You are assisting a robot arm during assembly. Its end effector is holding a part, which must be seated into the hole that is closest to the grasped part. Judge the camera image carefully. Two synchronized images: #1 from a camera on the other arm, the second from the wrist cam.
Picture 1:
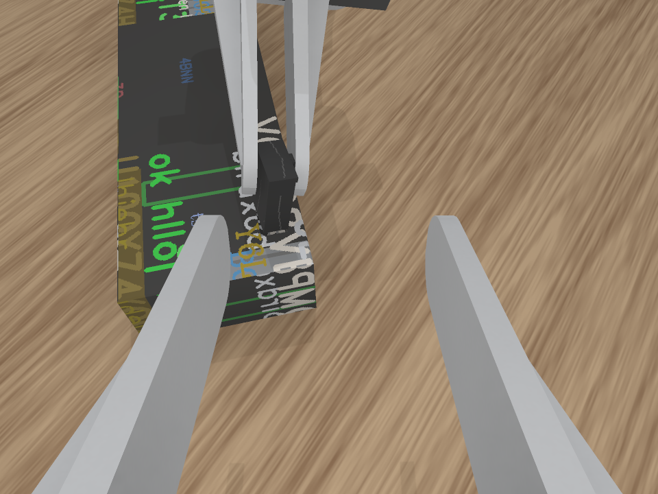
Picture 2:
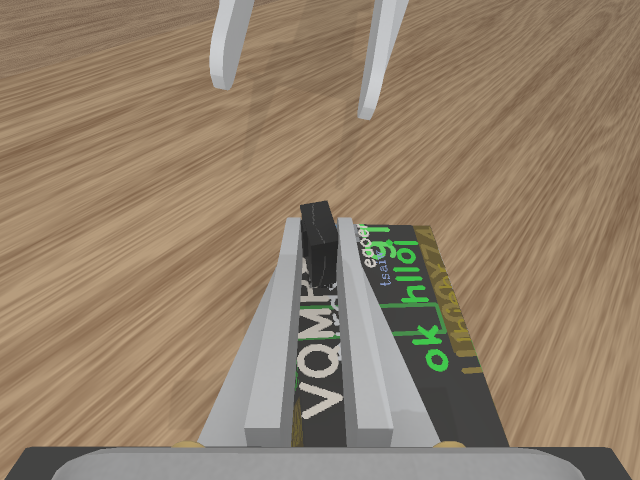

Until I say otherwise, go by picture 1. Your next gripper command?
Tilt the part's back end 10.0° left, pivoting on its leading end. Turn it 6.5° clockwise, as seen from its back end. Then guide it straight in.
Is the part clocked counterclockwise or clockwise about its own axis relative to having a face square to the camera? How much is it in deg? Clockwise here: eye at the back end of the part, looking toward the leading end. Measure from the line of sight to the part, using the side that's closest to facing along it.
counterclockwise, 20.8°
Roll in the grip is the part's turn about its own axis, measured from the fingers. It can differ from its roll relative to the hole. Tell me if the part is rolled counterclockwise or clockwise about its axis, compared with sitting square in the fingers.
counterclockwise
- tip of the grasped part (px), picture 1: (269, 214)
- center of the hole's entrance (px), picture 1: (270, 216)
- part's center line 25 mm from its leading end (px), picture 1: (275, 163)
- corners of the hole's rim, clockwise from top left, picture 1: (254, 202), (279, 197), (286, 231), (260, 236)
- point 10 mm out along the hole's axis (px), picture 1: (267, 197)
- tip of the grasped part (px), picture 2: (319, 268)
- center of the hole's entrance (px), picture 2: (318, 269)
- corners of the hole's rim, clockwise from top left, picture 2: (304, 252), (328, 252), (333, 287), (308, 288)
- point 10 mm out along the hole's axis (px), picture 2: (323, 254)
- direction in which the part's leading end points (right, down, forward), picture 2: [0.00, 0.59, 0.80]
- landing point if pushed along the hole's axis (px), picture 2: (318, 269)
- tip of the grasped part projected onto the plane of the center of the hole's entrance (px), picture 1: (270, 216)
